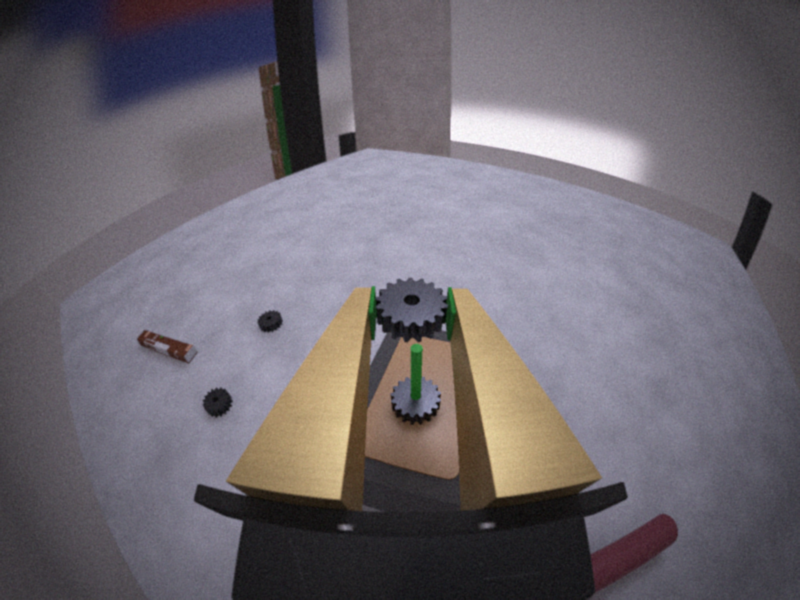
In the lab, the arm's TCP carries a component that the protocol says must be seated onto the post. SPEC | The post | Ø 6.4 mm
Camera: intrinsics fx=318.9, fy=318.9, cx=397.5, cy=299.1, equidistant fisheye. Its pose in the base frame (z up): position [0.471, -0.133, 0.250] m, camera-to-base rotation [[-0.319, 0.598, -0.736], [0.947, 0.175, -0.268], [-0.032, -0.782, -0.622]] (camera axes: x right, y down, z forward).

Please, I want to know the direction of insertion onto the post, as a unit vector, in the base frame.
[0.00, 0.00, -1.00]

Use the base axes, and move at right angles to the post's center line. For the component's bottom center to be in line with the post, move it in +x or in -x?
-x

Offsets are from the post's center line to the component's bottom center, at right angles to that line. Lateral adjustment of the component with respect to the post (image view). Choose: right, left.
Right

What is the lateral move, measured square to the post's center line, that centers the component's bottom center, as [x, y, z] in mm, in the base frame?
[-4.8, 1.4, 0.0]

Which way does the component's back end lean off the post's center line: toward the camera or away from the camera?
Toward

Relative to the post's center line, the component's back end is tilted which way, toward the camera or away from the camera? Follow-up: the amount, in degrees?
Toward, 4 degrees

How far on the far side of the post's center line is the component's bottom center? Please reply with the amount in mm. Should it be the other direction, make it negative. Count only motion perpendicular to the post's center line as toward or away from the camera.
-4.2

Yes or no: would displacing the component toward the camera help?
No

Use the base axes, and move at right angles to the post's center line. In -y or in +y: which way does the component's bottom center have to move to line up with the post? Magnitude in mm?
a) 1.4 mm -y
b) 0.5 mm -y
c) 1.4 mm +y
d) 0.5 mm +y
c

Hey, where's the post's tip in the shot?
(416, 348)

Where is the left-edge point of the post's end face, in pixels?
(410, 348)

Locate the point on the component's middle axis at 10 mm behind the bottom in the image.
(411, 299)

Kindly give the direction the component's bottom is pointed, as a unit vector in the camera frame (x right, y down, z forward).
[0.00, 0.74, 0.67]

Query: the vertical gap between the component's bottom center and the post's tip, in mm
25.6 mm

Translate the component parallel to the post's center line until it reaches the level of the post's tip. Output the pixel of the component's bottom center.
(411, 354)
